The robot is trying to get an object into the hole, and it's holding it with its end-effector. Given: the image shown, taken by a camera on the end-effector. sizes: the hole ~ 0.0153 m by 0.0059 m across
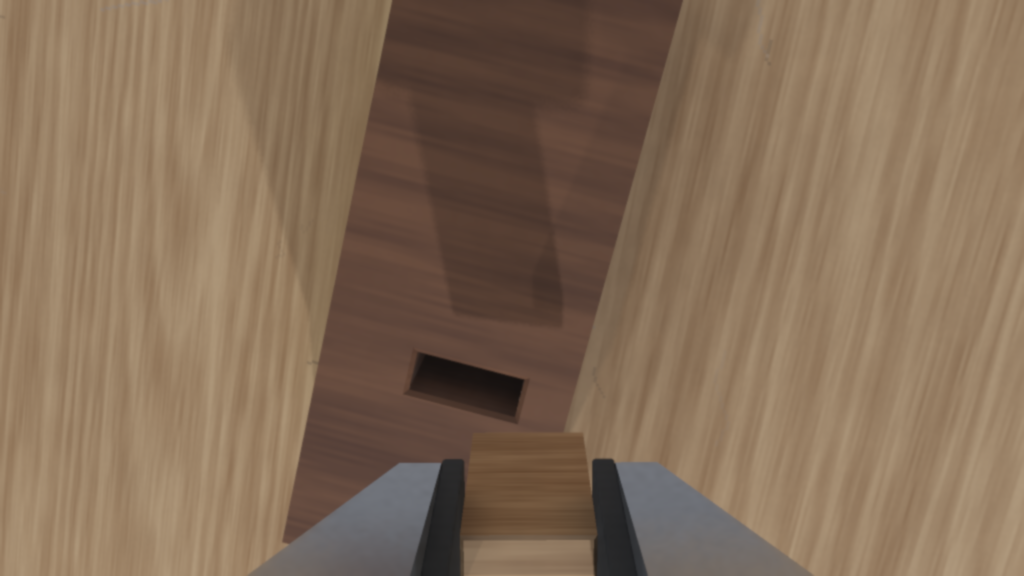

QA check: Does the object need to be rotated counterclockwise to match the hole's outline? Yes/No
No
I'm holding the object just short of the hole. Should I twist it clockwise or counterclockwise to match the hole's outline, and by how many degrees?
Clockwise, 14 degrees.
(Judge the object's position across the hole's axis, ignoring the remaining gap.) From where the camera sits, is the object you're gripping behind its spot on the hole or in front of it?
Behind
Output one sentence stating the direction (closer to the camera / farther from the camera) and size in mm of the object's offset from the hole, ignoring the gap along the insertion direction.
The object is 1.2 mm farther from the camera.
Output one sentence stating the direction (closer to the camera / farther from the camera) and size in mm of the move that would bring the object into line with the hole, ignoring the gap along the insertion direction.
Move it 1.2 mm closer to the camera.
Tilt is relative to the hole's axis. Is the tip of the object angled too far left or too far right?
Too far left
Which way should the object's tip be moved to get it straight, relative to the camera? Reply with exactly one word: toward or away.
toward
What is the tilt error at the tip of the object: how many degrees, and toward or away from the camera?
6° away from the camera
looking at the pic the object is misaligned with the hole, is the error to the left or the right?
to the right
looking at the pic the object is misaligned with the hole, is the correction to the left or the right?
to the left
